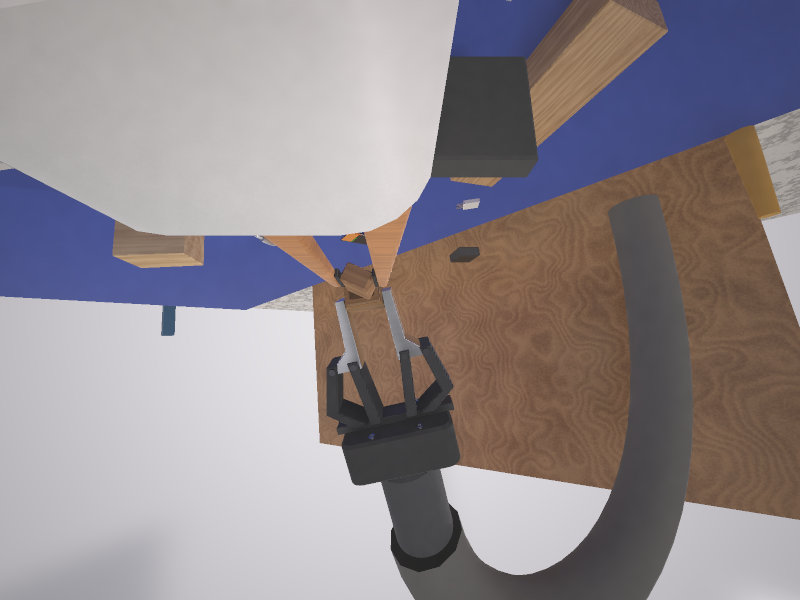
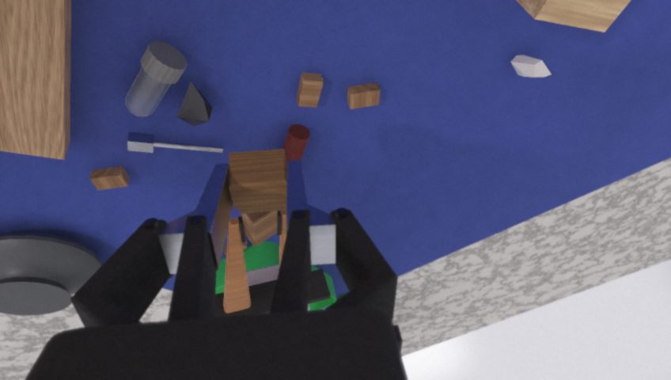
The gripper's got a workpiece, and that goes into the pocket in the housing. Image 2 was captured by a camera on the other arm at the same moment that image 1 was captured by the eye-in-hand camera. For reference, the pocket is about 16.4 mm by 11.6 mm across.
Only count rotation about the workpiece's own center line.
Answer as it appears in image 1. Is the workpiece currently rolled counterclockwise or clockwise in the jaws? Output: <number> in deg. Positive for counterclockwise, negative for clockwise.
-24
